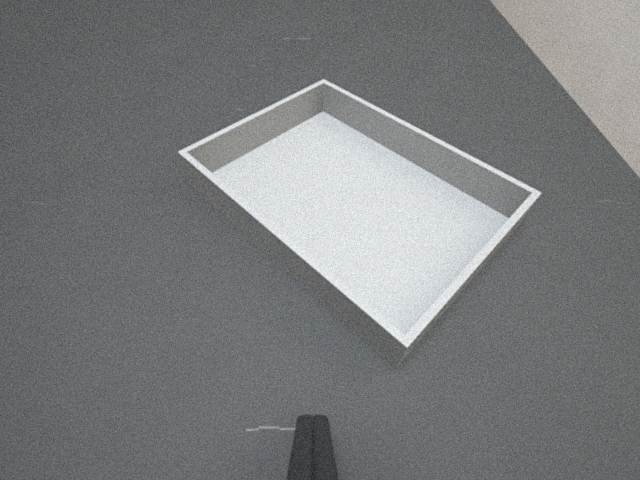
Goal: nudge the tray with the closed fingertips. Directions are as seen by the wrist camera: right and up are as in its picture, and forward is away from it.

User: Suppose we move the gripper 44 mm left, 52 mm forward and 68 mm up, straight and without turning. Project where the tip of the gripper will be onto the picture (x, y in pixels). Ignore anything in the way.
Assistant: [236, 255]

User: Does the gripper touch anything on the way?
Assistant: No
